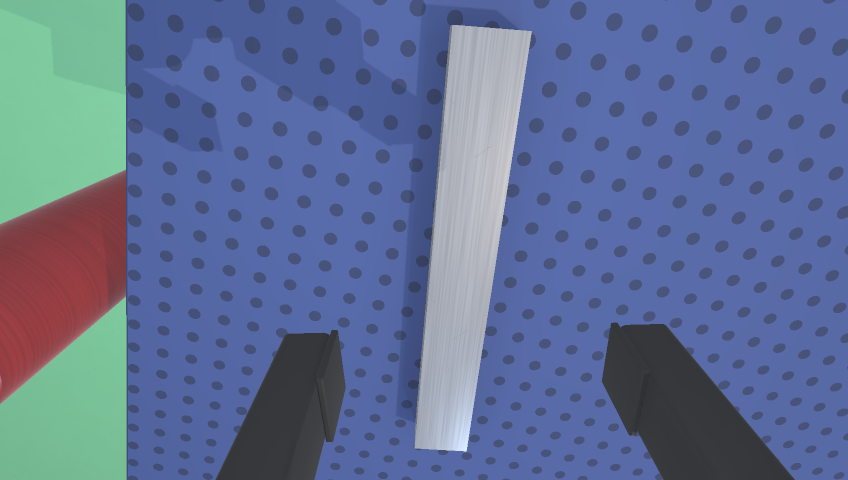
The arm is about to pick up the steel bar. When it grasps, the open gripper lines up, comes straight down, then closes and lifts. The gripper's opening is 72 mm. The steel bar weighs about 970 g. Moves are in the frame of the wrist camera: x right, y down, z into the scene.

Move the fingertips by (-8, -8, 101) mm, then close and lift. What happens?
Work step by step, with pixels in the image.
Open fingertips: (362, 290) and (506, 286)
Their height above the table: 11 mm
Way in: clear.
The fingers overlap it by 8 mm from their tips.
Width at the pads: 31 mm
Once gripped, the pads press on it about 5° from head-on.
Weight: about 970 g
Center of mass: (459, 273), 7 mm horizontally from the middle of where it's gripped
The pads can hold that.
Answer: It's held firmly, and lifts cleanly.

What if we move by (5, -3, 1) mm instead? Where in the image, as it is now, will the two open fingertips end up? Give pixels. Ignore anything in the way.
(359, 346) and (620, 340)
